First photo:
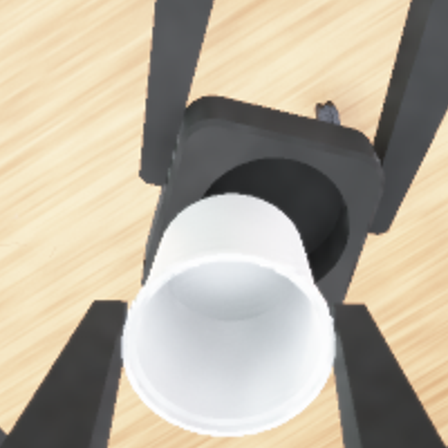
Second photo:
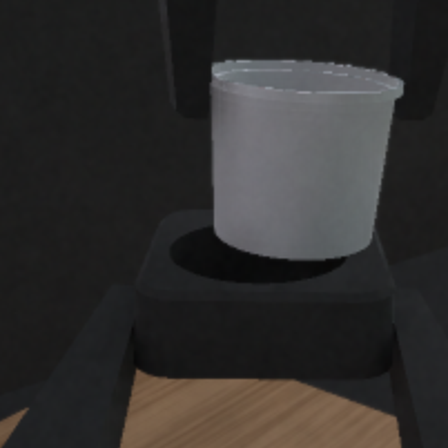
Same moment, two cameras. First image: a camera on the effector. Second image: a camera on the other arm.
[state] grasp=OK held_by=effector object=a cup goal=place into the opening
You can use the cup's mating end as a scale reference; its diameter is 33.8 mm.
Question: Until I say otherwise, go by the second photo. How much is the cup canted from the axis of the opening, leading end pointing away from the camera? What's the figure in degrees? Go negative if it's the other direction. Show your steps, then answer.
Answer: If it were straight, the cup would be seen about 71° from end-on
It's seen about 71° from end-on
Its rear end leans 71 - 71 = 0°
So: 0
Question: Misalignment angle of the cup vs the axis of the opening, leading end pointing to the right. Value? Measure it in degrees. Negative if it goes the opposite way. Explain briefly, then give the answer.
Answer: Leading end at (293, 231)
30 mm back along its center line: (302, 94)
If it were straight, that would be at (297, 93)
The difference has a component of 5.5 px to the right
At about 4.73 px/mm, that's 5.5 / 4.73 = 1.2 mm
Its rear end leans asin(1.2 / 30) = 2° that way, so its leading end points to the left
So: -2
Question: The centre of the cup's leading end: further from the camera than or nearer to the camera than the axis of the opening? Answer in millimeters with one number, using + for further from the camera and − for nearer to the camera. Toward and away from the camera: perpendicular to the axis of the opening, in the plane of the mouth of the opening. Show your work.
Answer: The second photo: leading end at (293, 231), opening at (259, 249)
The first photo: leading end at (231, 259), opening at (271, 229)
Let g be the gap along the axis, d the offset away from the second photo's camera, and s the offset to the right in the second photo
s ≈ 7.0 mm
In the second photo it looks 3.9 mm out along the axis: 0.94 g + 0.34 d - 0.01 s = 3.9
In the first photo it looks 5.6 mm out along the axis: 0.49 g + 0.8 d - 0.35 s = 5.6
Solving: g = 0.7 mm, d = 9.6 mm
So: 9.6
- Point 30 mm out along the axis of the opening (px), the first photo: (281, 303)
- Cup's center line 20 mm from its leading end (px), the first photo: (230, 308)
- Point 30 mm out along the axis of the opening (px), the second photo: (262, 105)
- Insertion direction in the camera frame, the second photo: [-0.03, 0.99, 0.12]
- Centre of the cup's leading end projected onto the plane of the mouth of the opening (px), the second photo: (293, 234)
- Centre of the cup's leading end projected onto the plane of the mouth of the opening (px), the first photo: (231, 257)
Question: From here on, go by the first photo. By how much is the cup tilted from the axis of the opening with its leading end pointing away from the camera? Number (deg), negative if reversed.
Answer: 1
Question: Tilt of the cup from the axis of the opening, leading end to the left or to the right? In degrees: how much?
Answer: 2° right
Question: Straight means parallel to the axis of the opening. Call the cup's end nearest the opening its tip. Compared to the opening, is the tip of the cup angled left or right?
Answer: Right.
